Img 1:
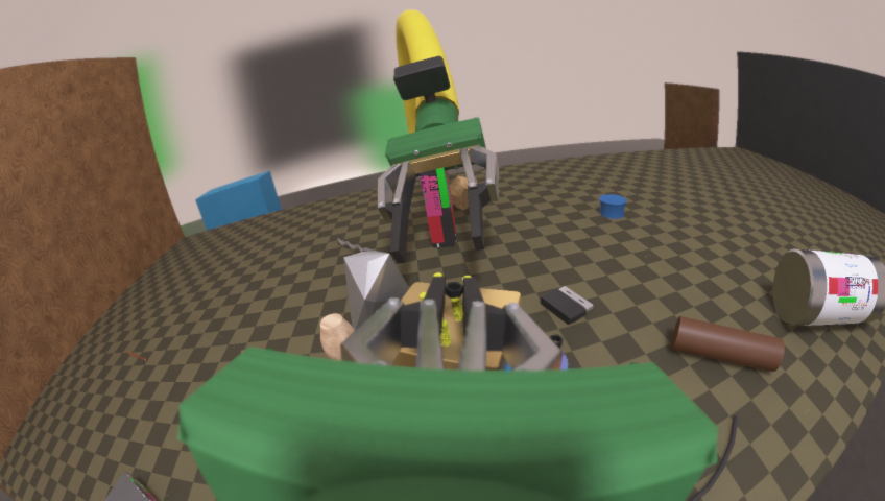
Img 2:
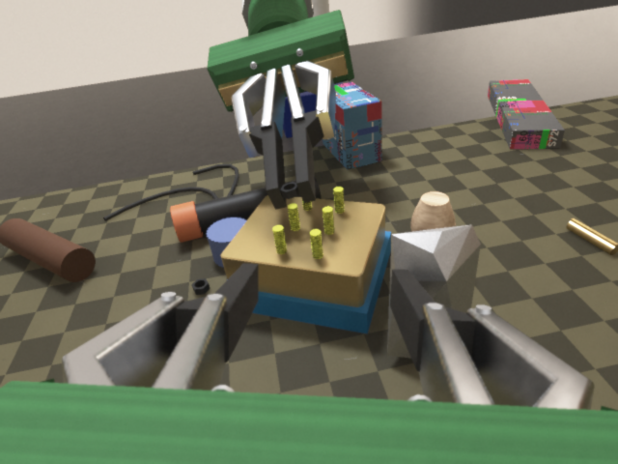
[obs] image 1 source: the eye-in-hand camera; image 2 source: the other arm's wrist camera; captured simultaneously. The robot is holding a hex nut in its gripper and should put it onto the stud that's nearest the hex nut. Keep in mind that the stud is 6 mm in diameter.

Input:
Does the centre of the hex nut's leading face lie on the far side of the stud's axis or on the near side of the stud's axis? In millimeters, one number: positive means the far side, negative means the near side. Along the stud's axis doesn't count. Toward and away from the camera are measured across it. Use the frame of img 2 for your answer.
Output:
3.0
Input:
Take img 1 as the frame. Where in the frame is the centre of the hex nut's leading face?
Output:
(453, 293)
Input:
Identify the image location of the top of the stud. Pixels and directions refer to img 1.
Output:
(455, 298)
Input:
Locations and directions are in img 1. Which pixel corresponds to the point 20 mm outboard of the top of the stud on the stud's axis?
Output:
(451, 270)
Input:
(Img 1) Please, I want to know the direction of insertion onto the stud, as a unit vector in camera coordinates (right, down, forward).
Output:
[0.14, 0.87, 0.47]
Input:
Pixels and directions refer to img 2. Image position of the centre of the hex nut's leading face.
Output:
(291, 194)
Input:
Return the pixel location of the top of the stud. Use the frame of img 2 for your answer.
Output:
(292, 205)
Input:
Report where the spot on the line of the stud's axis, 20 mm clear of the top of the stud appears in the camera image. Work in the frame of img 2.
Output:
(287, 174)
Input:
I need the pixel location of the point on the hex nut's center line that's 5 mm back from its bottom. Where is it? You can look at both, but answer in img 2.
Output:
(289, 186)
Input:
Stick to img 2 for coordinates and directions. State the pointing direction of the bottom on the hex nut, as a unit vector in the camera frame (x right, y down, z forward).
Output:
[0.25, 0.79, 0.56]
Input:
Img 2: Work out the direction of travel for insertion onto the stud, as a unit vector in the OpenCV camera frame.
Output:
[0.10, 0.81, 0.57]
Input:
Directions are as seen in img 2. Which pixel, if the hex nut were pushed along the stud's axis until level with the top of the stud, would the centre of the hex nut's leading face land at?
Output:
(293, 203)
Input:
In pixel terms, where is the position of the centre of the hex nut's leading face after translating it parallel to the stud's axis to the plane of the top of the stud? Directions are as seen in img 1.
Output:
(455, 301)
